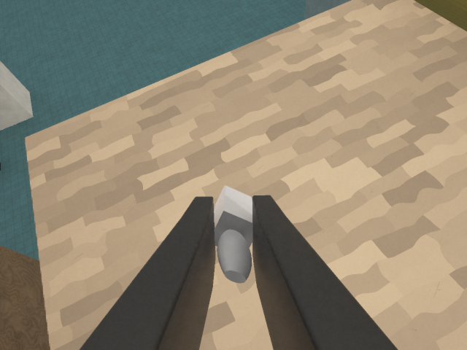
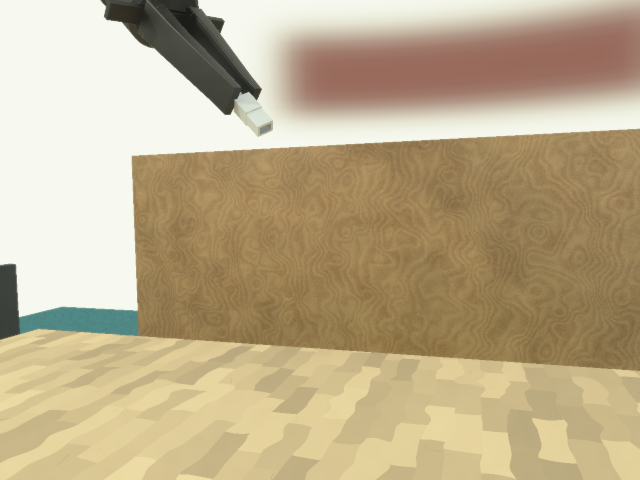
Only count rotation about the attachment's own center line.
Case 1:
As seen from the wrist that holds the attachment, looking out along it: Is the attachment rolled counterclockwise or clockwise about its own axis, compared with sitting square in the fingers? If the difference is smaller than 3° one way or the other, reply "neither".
Clockwise
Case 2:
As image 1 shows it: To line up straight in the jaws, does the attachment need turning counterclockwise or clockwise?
Counterclockwise
